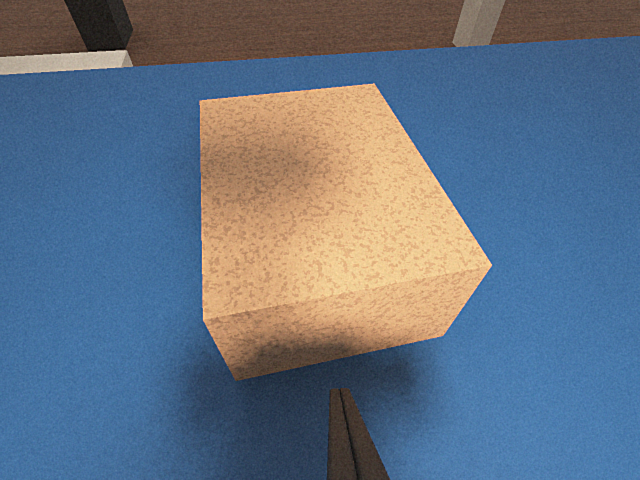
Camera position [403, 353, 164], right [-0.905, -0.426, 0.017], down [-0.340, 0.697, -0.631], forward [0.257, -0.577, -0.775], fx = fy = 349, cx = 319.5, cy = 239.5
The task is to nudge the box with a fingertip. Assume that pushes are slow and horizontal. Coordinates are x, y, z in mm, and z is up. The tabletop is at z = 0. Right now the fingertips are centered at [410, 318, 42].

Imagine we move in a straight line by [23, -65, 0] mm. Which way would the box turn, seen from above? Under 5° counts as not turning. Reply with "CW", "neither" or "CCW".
CCW

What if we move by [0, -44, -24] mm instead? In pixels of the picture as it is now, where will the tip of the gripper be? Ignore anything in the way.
[374, 316]

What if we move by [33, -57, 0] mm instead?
[322, 240]

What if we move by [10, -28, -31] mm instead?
[339, 344]

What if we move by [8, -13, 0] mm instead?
[333, 349]
